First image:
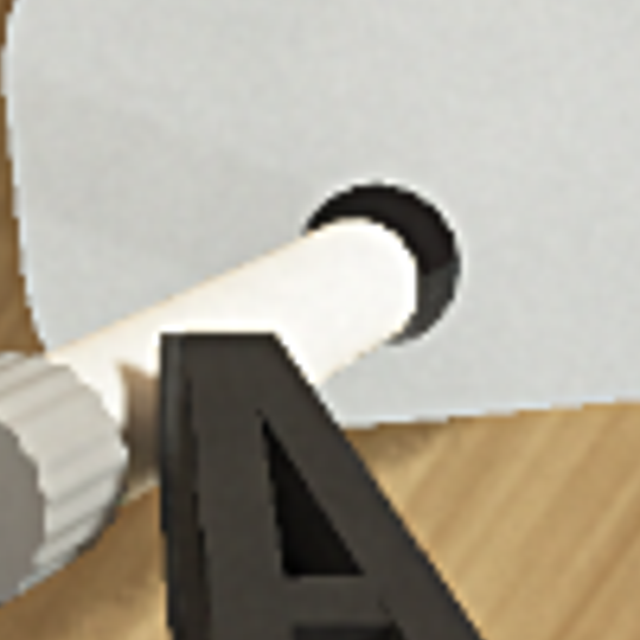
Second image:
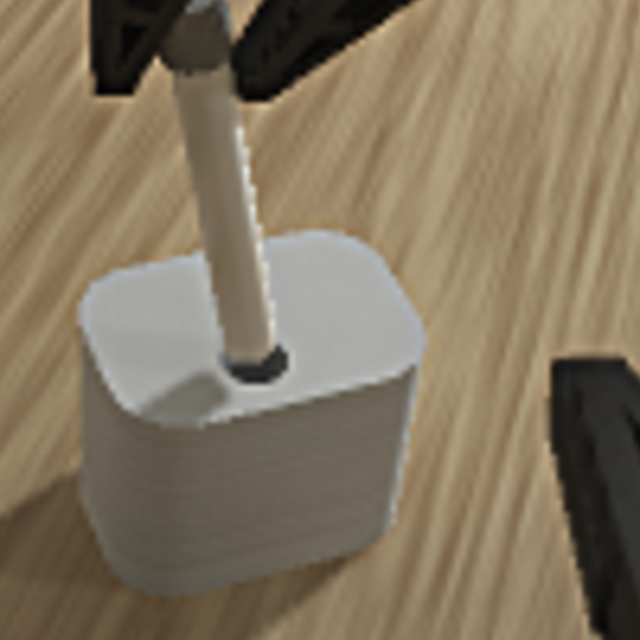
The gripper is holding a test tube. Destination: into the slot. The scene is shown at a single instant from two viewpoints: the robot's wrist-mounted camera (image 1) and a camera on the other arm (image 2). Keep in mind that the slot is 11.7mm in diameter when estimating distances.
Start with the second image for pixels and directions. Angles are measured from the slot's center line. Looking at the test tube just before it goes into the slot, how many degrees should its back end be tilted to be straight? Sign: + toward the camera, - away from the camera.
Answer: -3°

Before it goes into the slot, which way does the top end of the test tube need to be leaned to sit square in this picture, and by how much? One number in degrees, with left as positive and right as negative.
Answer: -10°

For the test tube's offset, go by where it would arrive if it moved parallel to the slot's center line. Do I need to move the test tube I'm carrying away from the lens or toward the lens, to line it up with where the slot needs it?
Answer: I need to move it away from the lens.

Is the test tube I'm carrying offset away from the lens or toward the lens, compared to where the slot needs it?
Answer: It's offset toward the lens.

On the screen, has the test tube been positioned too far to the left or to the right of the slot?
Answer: It has been positioned too far to the left.

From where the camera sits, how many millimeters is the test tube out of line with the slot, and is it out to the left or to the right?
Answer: 0.8 mm, to the left

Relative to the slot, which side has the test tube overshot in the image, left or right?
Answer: Left
